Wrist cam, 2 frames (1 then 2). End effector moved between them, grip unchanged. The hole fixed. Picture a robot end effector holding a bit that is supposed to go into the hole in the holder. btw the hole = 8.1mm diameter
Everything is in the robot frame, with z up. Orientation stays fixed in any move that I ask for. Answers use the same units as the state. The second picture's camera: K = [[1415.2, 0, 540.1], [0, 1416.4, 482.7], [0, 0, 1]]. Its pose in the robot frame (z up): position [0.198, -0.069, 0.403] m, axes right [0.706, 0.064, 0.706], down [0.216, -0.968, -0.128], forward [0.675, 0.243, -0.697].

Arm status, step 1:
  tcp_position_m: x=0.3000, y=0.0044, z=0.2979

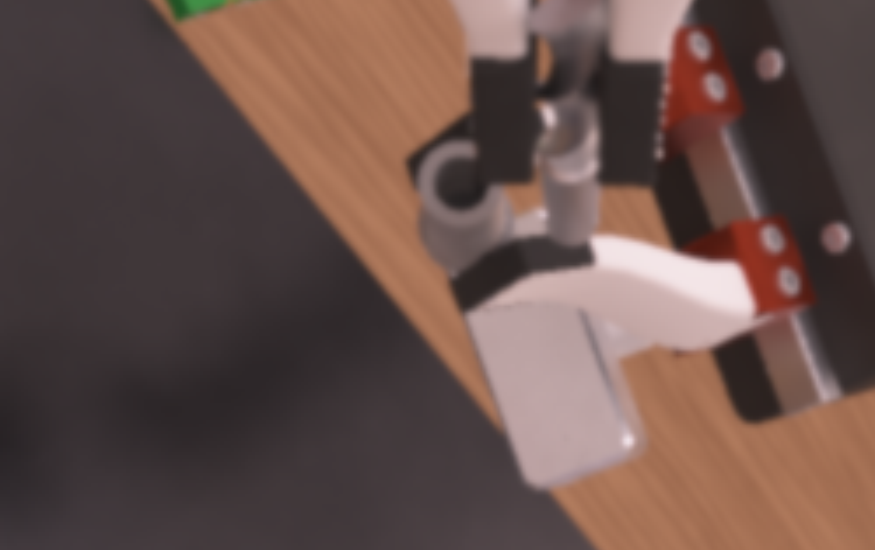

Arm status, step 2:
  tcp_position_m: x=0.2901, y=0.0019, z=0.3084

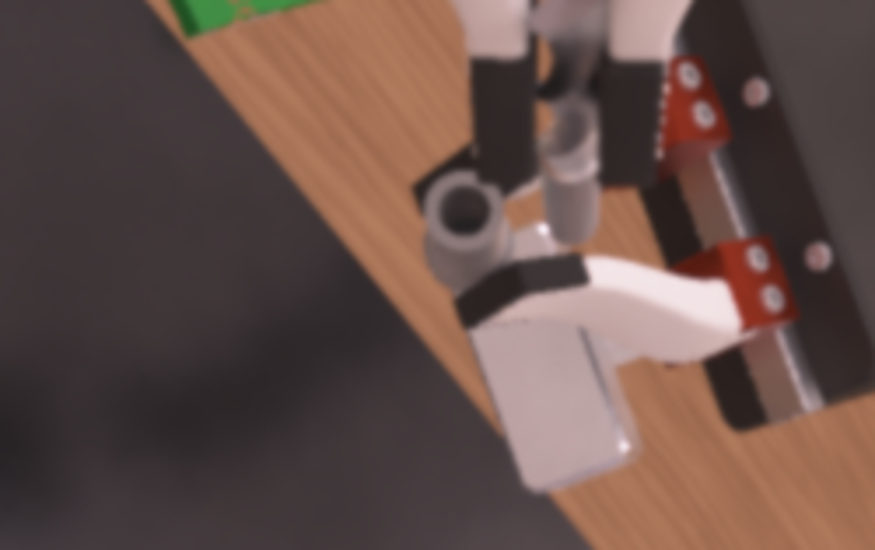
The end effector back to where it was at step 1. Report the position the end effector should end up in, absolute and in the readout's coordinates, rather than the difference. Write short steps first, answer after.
Now at x=0.2901, y=0.0019, z=0.3084
Move by x=0.0099, y=0.0025, z=-0.0105
x: 0.2901 + 0.0099 = 0.3000
y: 0.0019 + 0.0025 = 0.0044
z: 0.3084 - 0.0105 = 0.2979
So: x=0.3000, y=0.0044, z=0.2979
